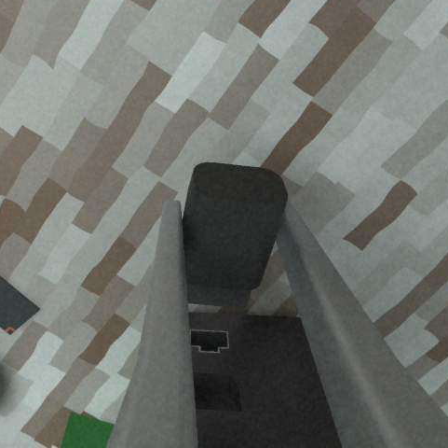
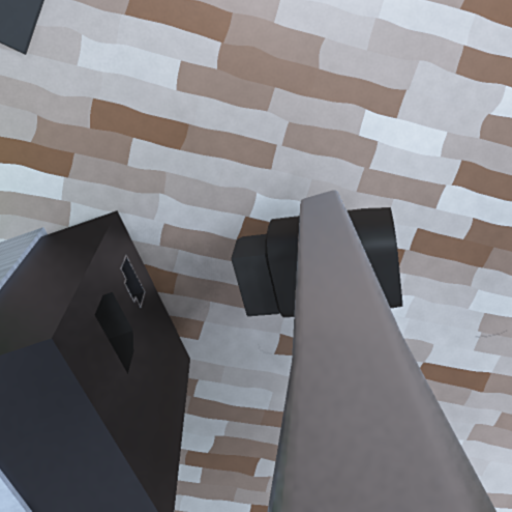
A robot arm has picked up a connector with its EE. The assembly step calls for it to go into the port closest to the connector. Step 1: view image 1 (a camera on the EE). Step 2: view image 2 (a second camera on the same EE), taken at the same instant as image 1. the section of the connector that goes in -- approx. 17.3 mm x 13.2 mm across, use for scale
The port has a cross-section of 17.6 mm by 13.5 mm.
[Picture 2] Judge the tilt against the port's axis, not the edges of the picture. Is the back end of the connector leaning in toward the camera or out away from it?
toward
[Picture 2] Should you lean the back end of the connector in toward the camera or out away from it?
away
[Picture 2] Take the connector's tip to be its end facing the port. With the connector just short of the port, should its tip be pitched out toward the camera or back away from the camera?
Out toward the camera
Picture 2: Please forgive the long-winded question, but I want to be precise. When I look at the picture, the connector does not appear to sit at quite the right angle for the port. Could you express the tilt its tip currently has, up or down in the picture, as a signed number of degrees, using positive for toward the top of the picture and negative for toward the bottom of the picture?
+12°
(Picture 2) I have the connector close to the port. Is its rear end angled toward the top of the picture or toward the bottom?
Bottom
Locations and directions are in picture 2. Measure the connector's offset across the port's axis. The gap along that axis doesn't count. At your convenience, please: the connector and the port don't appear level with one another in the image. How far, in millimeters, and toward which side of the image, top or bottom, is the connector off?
Toward the top, 3.3 mm
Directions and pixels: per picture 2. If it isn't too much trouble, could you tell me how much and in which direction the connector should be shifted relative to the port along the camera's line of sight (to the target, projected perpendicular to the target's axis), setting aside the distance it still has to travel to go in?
5.1 mm toward the camera
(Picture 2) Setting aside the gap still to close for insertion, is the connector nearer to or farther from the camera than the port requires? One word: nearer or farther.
farther
